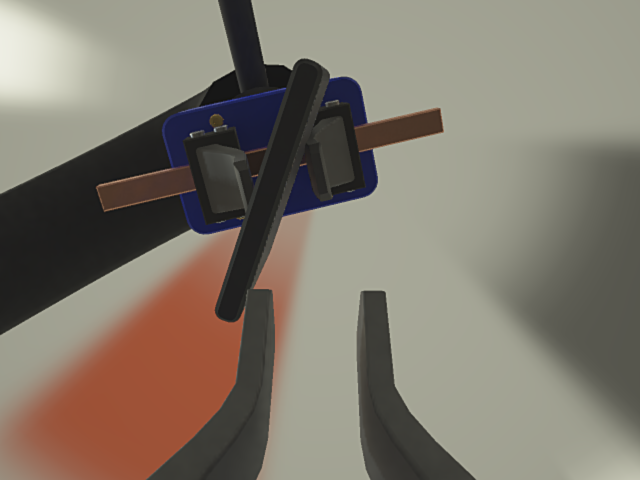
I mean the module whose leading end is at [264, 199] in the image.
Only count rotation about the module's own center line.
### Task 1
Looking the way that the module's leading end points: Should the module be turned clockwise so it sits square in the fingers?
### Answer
yes
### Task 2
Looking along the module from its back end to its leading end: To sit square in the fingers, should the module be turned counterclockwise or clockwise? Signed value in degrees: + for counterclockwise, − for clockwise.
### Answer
-32
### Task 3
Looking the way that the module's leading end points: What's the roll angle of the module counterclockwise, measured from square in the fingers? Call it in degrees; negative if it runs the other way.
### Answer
32
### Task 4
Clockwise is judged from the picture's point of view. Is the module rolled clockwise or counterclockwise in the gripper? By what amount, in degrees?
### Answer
32° clockwise
